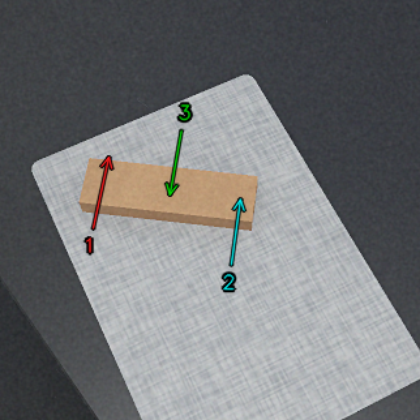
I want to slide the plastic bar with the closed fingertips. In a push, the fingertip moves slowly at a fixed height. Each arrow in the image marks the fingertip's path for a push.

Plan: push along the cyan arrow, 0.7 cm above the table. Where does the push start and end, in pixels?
From [231, 264] to [240, 199]

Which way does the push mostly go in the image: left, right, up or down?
up

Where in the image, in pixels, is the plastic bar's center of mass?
[169, 194]

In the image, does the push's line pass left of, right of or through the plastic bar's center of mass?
Right of it

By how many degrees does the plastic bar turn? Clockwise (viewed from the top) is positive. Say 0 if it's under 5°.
-23
